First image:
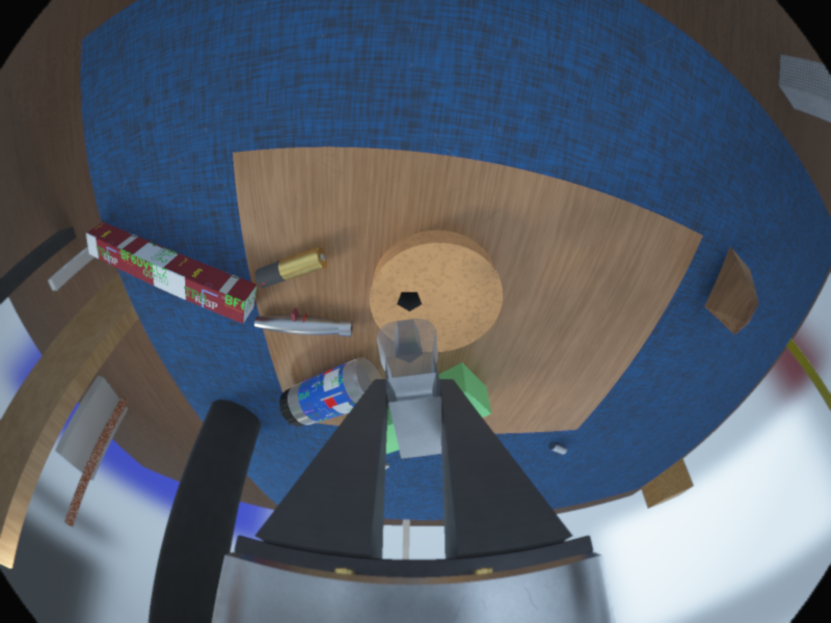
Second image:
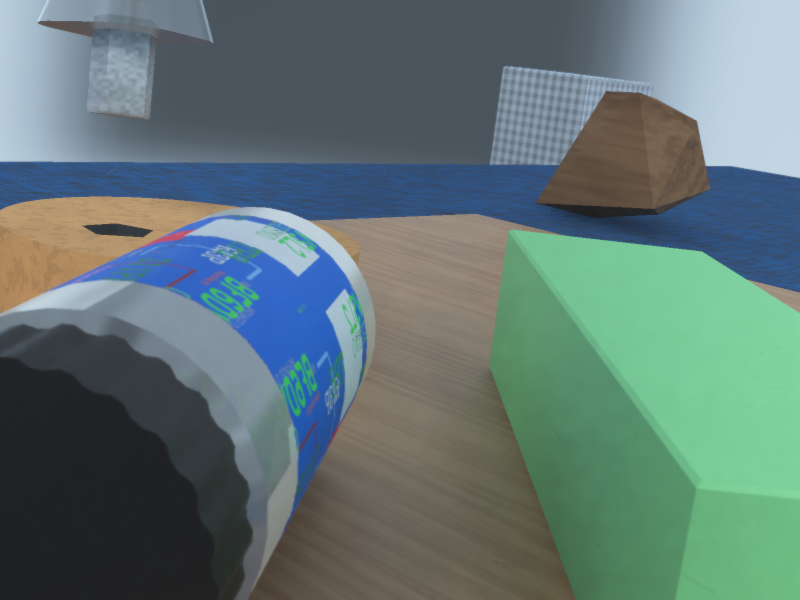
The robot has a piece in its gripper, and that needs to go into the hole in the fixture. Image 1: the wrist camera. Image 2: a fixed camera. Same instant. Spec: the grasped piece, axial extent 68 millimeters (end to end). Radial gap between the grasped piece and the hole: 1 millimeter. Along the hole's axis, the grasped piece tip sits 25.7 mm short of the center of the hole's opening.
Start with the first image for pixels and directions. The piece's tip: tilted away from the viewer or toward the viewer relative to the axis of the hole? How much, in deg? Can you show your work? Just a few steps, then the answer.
Tip at (405, 328)
50 mm back along its center line: (414, 396)
If it were straight, that would be at (403, 403)
The difference has a component of 6.0 px toward the viewer
At about 1.35 px/mm, that's 6.0 / 1.35 = 4.4 mm
Its tail end leans asin(4.4 / 50) = 5° that way, so its tip points away from the viewer
So: away, 5°

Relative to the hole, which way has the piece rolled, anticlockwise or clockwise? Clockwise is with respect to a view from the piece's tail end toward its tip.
anticlockwise

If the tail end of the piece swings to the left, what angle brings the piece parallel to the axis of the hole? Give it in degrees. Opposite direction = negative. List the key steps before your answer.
Tip at (405, 328)
50 mm back along its center line: (414, 396)
If it were straight, that would be at (403, 403)
The difference has a component of 10.5 px to the right
At about 2.34 px/mm, that's 10.5 / 2.34 = 4.5 mm
Its tail end leans asin(4.5 / 50) = 5° that way, so its tip points to the left
So: 5
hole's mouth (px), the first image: (409, 301)
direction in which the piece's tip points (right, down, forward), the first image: [-0.09, -0.56, 0.83]
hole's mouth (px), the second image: (118, 230)
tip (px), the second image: (119, 115)
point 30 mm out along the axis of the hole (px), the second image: (127, 96)
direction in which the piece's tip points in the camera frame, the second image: [-0.11, 0.99, 0.10]
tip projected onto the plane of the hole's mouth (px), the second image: (112, 230)
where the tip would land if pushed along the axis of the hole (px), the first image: (406, 301)

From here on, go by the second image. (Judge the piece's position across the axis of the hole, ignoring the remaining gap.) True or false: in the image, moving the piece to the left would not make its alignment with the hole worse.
False

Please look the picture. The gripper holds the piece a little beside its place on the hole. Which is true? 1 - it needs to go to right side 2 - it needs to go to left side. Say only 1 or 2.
1
